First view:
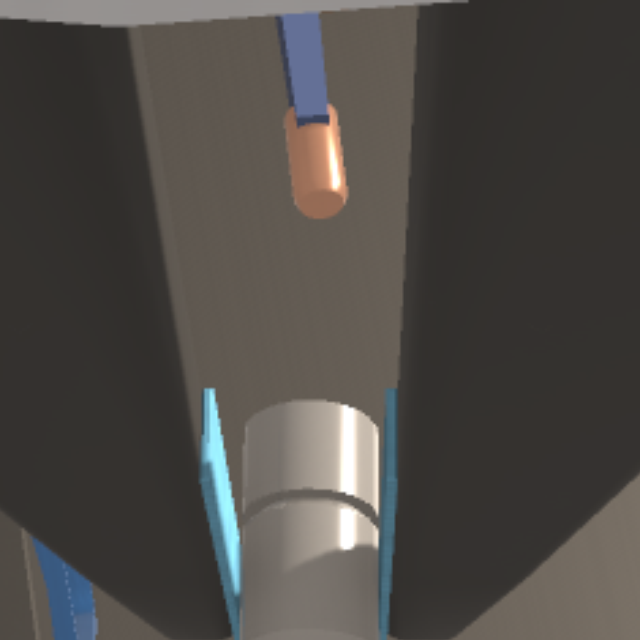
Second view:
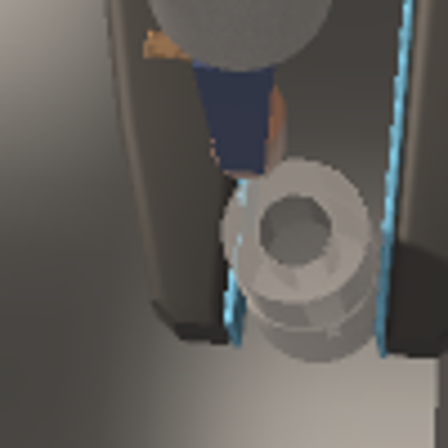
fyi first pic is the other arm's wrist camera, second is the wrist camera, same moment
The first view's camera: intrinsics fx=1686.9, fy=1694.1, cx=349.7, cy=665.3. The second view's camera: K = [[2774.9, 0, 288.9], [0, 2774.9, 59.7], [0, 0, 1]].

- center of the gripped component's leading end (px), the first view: (321, 204)
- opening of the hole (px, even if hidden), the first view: (311, 433)
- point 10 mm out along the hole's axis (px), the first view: (312, 342)
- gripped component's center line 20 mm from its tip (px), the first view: (302, 51)
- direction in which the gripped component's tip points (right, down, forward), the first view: [0.11, 0.91, -0.40]
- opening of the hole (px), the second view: (295, 230)
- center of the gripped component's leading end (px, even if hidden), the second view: (248, 148)
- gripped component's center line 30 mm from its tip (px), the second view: (243, 36)
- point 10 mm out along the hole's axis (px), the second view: (283, 197)
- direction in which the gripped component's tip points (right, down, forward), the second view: [0.00, 0.27, 0.96]
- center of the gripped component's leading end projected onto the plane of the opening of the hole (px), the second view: (284, 242)
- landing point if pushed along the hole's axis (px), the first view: (319, 439)
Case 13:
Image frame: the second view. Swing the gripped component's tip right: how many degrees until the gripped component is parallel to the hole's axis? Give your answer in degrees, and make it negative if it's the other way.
4
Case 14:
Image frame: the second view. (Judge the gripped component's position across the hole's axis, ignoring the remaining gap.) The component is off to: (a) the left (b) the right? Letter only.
a
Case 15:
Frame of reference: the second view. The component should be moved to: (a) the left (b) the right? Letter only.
b
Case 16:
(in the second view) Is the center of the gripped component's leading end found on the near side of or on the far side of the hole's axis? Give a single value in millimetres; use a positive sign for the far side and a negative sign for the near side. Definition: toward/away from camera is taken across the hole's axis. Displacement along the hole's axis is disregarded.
-0.6
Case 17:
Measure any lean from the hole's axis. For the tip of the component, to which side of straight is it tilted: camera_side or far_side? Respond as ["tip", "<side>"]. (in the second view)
["tip", "far_side"]
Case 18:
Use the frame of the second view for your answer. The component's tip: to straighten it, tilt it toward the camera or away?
Toward, by 5°.
